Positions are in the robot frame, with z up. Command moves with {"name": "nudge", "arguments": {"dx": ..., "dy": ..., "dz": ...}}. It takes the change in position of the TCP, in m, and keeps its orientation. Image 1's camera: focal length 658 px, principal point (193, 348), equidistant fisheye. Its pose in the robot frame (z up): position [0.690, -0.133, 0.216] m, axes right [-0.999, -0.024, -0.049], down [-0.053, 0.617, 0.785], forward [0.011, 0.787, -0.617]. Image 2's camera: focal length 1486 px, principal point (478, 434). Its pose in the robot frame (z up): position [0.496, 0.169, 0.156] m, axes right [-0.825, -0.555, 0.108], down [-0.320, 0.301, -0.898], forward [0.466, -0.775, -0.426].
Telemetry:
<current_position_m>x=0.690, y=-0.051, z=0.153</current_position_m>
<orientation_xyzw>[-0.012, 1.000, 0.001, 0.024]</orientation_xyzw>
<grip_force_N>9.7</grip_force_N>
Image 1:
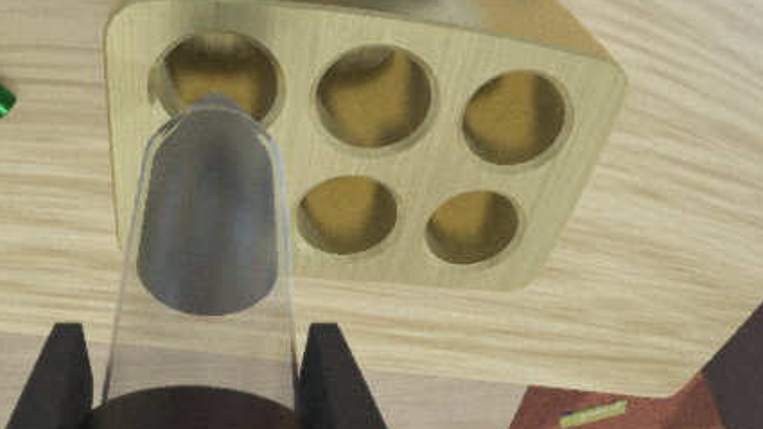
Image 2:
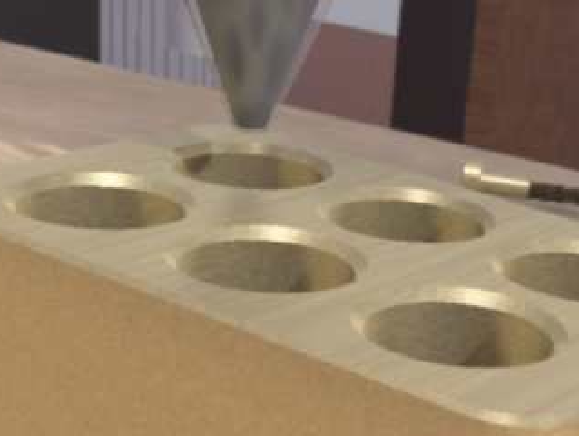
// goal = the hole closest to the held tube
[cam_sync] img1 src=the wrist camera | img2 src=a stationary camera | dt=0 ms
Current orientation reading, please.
[-0.012, 1.000, 0.001, 0.024]

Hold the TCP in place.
{"name": "nudge", "arguments": {"dx": 0.000, "dy": 0.000, "dz": 0.000}}

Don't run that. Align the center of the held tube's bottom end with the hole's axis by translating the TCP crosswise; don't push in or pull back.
{"name": "nudge", "arguments": {"dx": 0.000, "dy": 0.000, "dz": 0.000}}
